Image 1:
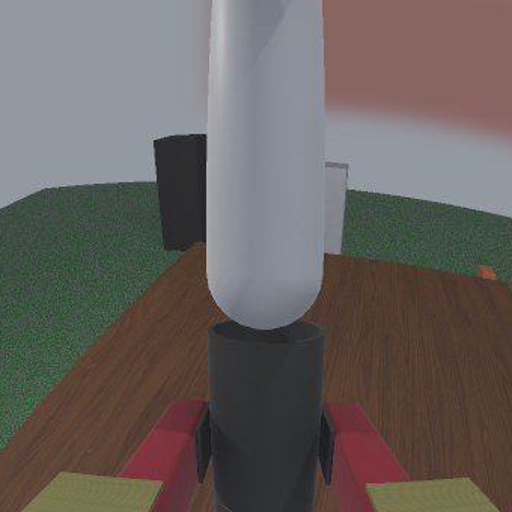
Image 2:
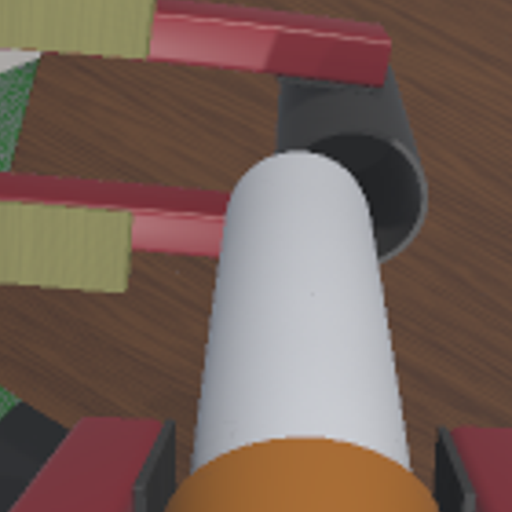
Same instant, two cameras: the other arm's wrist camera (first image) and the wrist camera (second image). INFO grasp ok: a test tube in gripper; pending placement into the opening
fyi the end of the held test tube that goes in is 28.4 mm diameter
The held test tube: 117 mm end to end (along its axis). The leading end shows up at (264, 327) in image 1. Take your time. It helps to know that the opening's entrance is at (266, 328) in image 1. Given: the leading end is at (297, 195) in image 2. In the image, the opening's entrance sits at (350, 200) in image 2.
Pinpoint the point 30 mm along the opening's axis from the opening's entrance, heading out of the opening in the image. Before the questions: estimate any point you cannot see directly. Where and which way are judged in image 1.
(268, 220)

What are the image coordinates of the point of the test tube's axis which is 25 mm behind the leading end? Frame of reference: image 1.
(265, 226)

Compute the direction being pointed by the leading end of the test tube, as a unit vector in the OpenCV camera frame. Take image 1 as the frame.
[-0.01, 0.96, 0.29]

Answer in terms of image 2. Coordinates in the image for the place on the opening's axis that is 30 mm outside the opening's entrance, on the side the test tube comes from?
(357, 266)

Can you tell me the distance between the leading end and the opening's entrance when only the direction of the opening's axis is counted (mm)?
2.9 mm

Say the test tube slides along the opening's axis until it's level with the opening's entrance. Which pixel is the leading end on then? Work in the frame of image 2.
(297, 189)

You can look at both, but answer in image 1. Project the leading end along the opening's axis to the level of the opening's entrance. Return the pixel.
(264, 338)

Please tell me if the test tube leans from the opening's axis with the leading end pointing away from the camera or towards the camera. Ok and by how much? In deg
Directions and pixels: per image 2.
0°

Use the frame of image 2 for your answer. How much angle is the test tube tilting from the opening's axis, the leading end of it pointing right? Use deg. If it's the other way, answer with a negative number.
0

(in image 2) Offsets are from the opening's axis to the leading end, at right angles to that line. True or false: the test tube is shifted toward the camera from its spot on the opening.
True

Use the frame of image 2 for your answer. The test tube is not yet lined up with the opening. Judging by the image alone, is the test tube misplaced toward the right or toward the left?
Toward the left

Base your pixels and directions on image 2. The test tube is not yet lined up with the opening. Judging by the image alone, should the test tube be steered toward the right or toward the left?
Toward the right
